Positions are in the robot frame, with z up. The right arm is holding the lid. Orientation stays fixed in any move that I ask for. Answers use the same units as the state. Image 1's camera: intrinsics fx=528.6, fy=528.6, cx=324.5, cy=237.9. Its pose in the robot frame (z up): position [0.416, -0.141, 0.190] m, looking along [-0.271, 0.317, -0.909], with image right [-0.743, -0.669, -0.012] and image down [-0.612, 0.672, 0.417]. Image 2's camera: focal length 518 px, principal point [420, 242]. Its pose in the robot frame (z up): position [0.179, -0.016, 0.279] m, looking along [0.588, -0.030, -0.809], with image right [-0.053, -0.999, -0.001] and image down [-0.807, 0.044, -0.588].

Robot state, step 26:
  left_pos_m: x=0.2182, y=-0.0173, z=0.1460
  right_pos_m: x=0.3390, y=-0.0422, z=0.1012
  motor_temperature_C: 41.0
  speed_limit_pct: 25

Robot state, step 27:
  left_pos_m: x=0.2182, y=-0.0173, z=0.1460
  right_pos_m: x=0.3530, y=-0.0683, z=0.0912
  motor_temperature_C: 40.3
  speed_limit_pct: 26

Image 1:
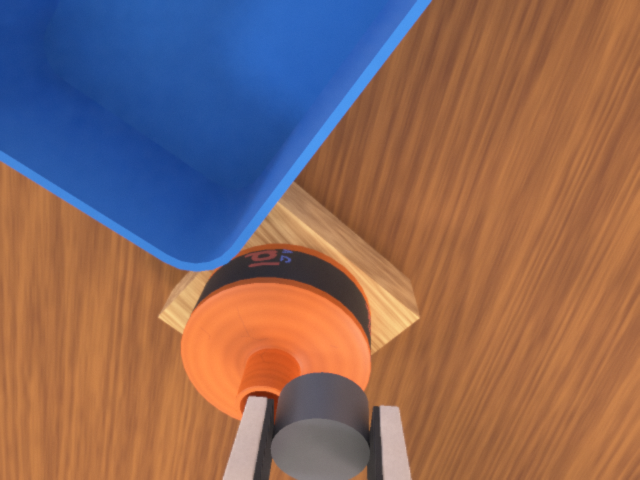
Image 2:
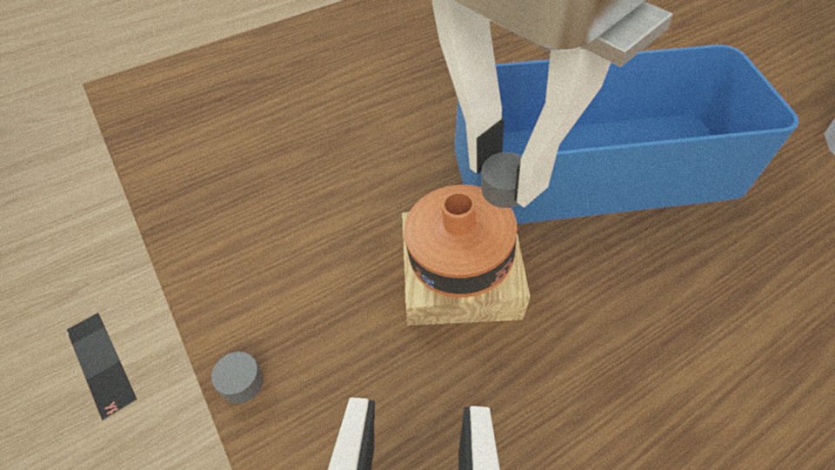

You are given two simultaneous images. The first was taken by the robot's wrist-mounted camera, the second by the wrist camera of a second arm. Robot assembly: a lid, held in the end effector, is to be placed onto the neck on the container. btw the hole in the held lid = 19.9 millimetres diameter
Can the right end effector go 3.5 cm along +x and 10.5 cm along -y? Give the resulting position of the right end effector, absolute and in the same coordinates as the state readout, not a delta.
x=0.3880, y=-0.1733, z=0.0912
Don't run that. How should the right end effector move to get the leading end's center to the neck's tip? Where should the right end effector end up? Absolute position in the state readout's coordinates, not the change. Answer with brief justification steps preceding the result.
Now at x=0.3530, y=-0.0683, z=0.0912
Move by x=0.0036, y=0.0226, z=-0.0139
x: 0.3530 + 0.0036 = 0.3566
y: -0.0683 + 0.0226 = -0.0457
z: 0.0912 - 0.0139 = 0.0773
So: x=0.3566, y=-0.0457, z=0.0773
